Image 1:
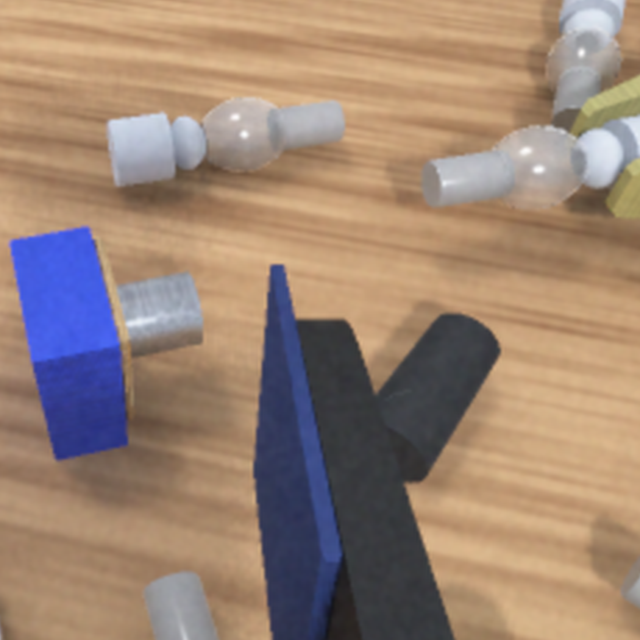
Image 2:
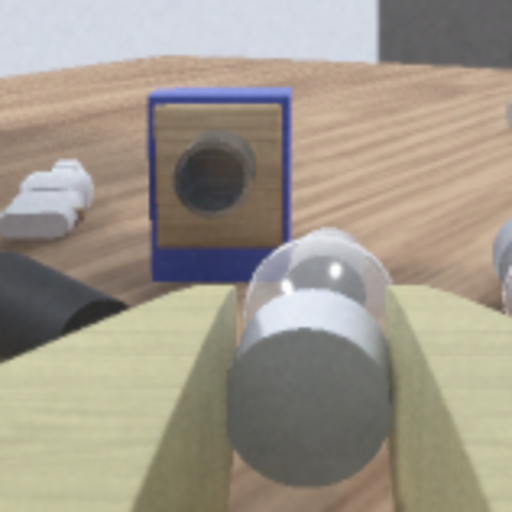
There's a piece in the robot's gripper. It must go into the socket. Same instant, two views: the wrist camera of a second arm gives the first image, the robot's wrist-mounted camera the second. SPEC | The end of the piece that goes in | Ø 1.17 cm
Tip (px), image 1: (430, 184)
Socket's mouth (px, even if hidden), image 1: (194, 307)
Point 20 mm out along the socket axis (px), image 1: (281, 290)
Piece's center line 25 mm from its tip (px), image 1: (525, 169)
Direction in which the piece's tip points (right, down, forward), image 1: [-0.98, 0.17, -0.11]
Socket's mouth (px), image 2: (212, 179)
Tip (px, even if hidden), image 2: (328, 264)
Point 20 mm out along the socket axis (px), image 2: (203, 197)
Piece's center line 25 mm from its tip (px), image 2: (322, 308)
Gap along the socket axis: 66.5 mm
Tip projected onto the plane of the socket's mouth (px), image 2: (328, 188)
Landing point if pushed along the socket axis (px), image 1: (168, 233)
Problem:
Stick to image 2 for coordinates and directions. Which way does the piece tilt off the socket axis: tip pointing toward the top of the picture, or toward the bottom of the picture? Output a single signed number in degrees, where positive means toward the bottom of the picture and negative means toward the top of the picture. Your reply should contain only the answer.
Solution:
0
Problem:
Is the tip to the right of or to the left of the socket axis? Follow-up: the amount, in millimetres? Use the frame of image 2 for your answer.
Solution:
Right, 23.7 mm
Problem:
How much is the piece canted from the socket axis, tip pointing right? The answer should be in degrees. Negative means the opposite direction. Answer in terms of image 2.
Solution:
+2
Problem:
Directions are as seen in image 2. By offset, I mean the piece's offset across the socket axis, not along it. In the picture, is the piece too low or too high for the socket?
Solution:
It's too low in the picture.
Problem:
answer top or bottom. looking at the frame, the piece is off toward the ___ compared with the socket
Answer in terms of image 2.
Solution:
bottom
